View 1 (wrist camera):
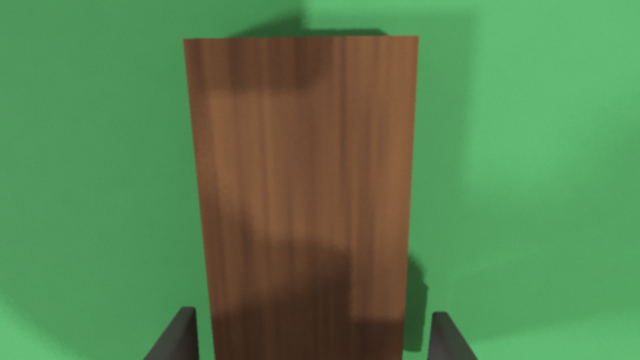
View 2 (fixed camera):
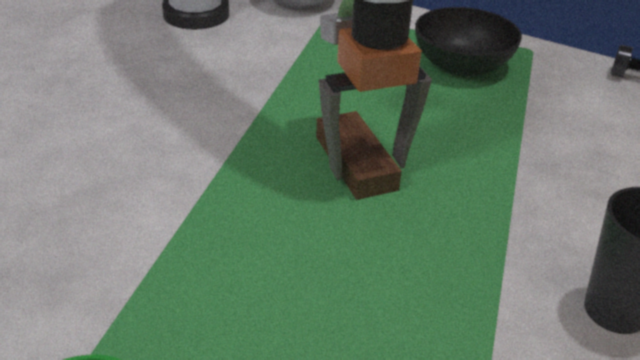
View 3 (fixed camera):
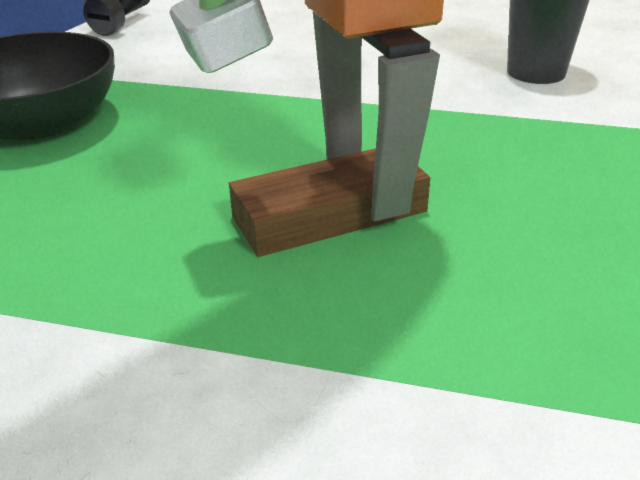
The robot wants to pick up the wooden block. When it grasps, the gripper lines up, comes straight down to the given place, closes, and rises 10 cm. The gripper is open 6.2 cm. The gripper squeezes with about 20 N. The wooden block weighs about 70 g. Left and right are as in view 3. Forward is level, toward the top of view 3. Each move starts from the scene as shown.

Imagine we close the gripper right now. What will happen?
It's held firmly, and lifts cleanly.

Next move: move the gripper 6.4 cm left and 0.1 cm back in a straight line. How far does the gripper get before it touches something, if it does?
About 1.9 cm

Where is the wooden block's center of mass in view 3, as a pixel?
[329, 197]
